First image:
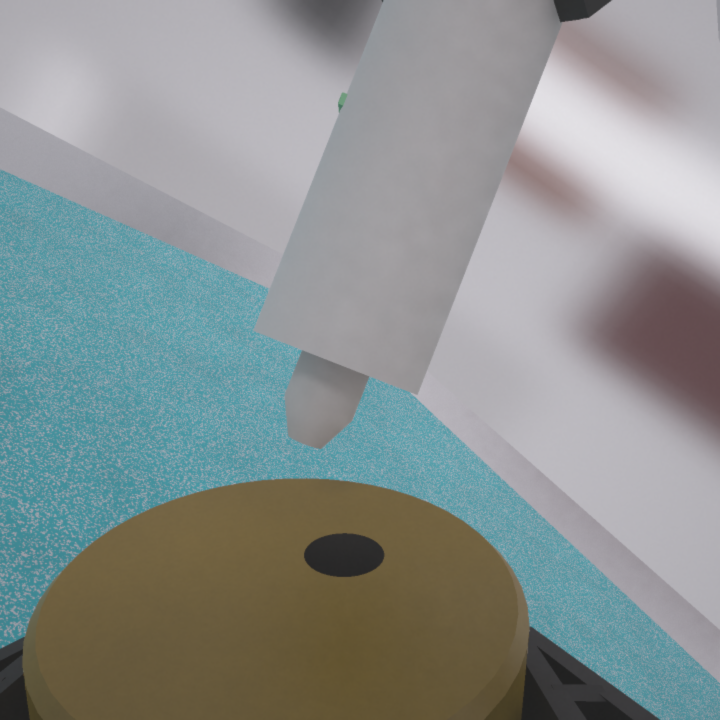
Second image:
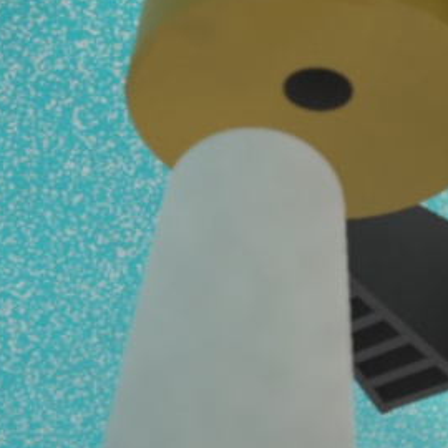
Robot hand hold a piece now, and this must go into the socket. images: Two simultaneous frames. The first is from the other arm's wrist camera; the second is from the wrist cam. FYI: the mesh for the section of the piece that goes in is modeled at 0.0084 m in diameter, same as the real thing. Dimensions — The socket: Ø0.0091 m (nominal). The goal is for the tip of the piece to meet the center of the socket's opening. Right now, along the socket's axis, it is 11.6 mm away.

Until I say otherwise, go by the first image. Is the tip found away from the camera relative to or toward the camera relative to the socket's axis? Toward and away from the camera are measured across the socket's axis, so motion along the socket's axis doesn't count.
away
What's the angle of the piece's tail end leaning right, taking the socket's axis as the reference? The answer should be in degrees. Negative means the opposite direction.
21
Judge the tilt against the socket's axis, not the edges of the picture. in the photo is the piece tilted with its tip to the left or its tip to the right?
left
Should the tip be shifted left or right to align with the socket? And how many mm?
right, 4.5 mm
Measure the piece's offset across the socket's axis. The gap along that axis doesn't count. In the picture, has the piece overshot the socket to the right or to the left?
It has overshot to the left.
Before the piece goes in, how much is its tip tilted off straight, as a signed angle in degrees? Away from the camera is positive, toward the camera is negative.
-14°
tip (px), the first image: (304, 441)
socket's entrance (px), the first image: (344, 553)
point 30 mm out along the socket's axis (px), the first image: (346, 288)
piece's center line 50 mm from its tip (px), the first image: (461, 42)
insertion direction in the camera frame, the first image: [-0.01, 0.97, 0.24]
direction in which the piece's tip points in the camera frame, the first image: [-0.36, 0.93, -0.02]
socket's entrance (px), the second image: (318, 90)
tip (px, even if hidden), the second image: (257, 163)
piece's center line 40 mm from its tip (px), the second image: (235, 397)
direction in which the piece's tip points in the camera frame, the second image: [0.03, -0.43, 0.90]
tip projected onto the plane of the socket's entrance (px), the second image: (266, 89)
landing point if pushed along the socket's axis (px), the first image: (305, 532)
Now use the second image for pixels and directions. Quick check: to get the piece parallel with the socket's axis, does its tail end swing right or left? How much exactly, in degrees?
left, 1°
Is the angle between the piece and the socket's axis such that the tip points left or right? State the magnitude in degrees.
left, 1°
